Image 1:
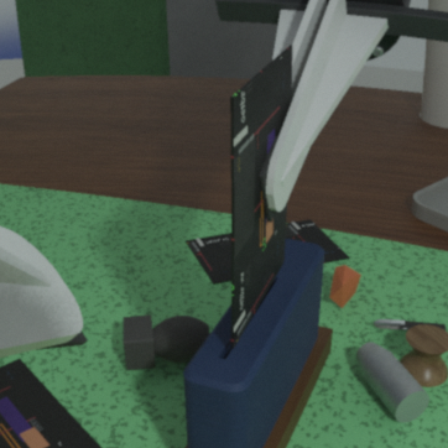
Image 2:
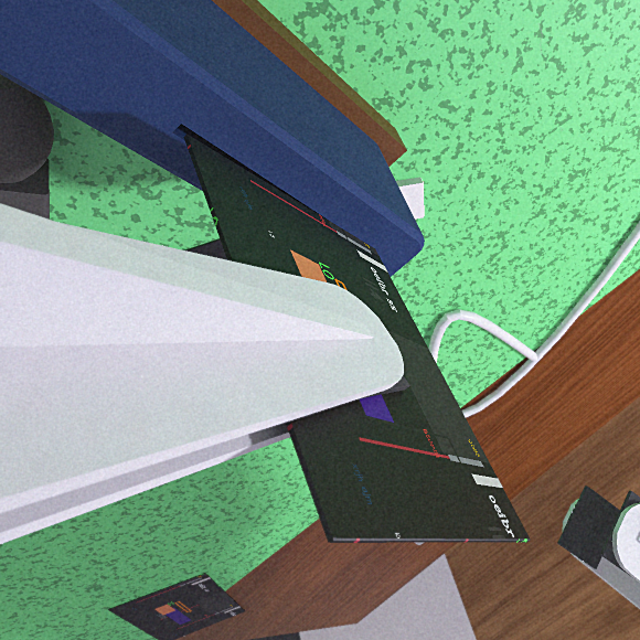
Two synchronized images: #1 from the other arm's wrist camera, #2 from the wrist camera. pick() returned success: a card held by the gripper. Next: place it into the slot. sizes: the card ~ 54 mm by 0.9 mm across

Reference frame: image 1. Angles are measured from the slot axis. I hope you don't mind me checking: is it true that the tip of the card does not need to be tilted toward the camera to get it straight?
No
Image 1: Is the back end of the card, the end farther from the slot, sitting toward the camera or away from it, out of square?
Toward the camera
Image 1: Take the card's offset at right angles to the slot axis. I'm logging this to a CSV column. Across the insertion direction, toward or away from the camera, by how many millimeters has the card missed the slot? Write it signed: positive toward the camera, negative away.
-1
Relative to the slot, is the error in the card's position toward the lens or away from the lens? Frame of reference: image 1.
Away from the lens
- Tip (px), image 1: (259, 302)
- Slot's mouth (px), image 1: (251, 314)
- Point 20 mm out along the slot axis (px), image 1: (251, 265)
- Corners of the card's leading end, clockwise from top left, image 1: (280, 264), (283, 264), (235, 346), (232, 346)
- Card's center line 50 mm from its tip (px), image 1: (263, 176)
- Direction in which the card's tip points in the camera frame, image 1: [0.05, 0.77, 0.64]
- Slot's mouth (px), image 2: (289, 200)
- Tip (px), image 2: (294, 201)
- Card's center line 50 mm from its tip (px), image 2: (373, 369)
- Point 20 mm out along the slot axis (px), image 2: (308, 257)
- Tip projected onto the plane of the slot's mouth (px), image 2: (290, 189)
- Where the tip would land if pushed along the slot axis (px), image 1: (259, 312)
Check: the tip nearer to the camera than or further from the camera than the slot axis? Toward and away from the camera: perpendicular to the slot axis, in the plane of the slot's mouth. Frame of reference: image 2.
Nearer
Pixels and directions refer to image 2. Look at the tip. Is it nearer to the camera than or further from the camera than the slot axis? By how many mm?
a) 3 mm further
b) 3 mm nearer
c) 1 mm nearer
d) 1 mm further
b
